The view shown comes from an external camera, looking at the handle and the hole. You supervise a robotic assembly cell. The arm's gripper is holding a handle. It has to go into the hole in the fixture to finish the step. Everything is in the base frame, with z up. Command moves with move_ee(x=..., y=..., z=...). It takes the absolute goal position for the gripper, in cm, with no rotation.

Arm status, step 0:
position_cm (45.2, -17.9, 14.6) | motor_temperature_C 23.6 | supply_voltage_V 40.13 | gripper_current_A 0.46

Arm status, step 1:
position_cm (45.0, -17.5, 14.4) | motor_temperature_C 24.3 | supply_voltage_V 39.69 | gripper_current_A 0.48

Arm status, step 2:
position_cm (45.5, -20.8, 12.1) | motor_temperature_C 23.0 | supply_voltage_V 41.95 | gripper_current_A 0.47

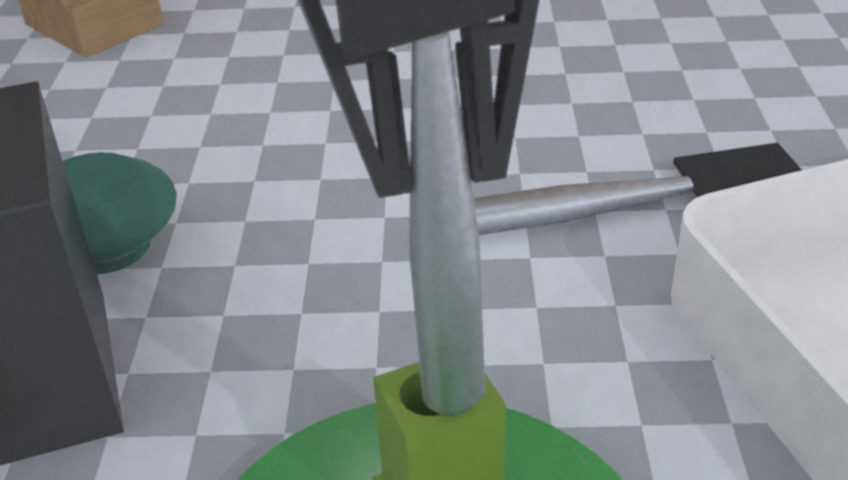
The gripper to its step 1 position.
move_ee(x=45.0, y=-17.5, z=14.4)
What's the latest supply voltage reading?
41.95 V
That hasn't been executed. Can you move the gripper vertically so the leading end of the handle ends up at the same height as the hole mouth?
move_ee(x=45.5, y=-20.8, z=12.1)
